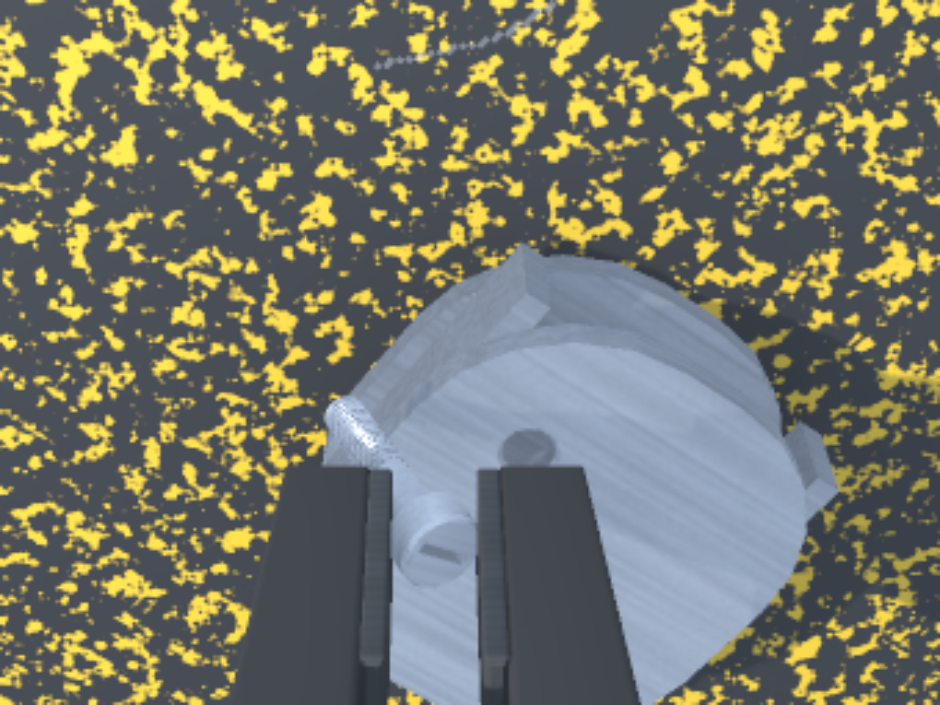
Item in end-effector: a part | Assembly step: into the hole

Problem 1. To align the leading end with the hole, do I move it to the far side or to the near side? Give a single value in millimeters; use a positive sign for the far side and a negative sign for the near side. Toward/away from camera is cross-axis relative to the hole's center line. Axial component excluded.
8
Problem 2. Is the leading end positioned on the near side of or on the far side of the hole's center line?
near side
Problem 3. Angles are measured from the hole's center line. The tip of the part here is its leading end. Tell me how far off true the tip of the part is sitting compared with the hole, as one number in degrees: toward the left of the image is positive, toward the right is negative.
26.1°
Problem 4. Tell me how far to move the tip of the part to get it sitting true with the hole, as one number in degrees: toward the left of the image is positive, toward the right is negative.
-26.1°
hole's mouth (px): (528, 454)
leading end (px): (343, 412)
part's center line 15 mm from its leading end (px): (410, 507)
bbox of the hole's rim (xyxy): [502, 432, 555, 475]
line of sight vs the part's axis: 42.6°
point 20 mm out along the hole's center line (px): (540, 598)
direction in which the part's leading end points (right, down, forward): [-0.44, -0.40, 0.80]
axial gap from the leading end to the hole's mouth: 4 mm
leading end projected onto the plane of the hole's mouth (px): (345, 386)
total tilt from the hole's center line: 26.1°
